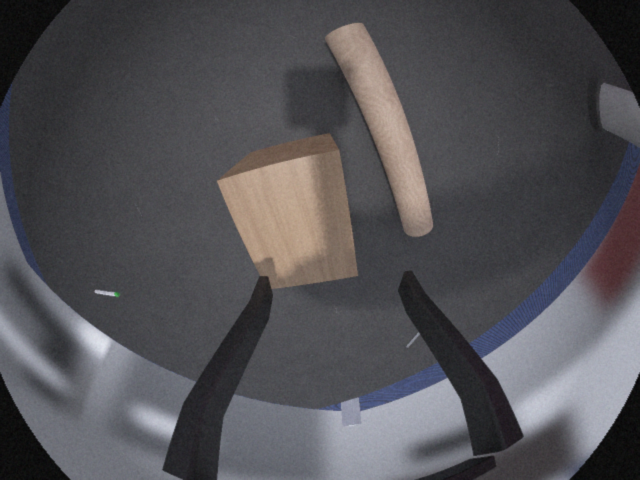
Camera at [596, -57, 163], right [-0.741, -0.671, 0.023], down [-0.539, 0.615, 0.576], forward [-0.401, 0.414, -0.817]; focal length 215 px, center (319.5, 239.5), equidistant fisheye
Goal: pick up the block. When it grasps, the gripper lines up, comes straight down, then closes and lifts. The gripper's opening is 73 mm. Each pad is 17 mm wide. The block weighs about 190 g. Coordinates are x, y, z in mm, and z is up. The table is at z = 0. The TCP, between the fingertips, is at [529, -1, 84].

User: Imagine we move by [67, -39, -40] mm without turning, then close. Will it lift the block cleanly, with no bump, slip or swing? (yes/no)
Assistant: no

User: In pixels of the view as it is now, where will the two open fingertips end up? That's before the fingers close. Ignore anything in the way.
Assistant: [229, 138] and [360, 130]

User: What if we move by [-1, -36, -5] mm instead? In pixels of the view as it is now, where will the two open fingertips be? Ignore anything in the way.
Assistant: [314, 242] and [447, 238]

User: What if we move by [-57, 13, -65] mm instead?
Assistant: [325, 269] and [401, 265]

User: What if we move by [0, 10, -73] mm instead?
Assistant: [277, 227] and [364, 225]

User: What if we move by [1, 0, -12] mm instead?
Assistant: [272, 270] and [393, 266]

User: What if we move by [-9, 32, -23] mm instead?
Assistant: [261, 290] and [361, 288]

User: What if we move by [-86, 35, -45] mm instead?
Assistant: [332, 310] and [403, 305]

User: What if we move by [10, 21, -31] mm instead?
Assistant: [250, 262] and [354, 259]
